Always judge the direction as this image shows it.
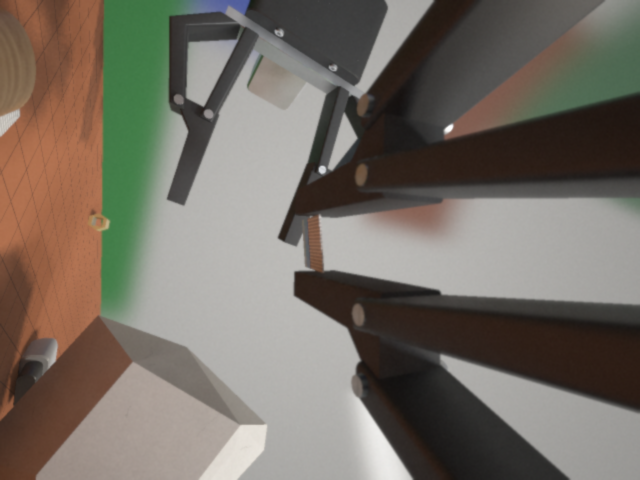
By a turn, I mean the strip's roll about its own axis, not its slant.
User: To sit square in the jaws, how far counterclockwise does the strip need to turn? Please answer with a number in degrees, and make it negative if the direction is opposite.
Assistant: -5
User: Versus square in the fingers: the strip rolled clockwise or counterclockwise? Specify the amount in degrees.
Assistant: 5 deg counterclockwise
